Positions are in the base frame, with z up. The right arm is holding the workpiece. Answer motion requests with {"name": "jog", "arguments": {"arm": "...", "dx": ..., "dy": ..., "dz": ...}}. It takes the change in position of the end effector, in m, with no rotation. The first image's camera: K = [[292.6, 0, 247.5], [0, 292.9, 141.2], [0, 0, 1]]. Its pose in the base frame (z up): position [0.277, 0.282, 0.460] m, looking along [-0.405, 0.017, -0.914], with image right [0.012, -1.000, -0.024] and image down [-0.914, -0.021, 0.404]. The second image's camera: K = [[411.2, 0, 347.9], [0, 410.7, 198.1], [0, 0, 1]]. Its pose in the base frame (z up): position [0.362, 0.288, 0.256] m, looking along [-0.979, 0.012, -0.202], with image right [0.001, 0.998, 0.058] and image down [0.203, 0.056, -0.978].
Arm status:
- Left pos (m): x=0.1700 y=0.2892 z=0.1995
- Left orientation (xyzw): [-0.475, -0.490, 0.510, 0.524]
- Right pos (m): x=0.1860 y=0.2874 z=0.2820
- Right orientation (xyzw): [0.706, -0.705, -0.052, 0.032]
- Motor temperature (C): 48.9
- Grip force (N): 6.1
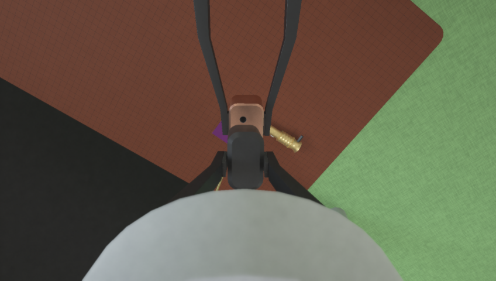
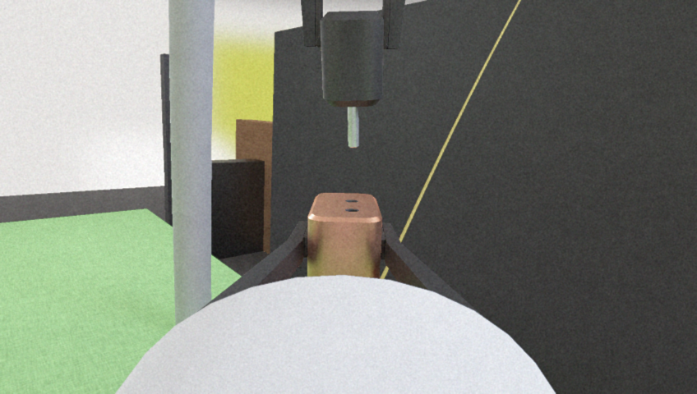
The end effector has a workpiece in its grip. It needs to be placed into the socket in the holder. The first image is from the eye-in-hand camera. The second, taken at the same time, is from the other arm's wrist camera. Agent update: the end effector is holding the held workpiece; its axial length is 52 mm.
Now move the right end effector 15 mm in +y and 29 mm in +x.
{"name": "jog", "arguments": {"arm": "right", "dx": 0.0290, "dy": 0.0150, "dz": 0.0000}}
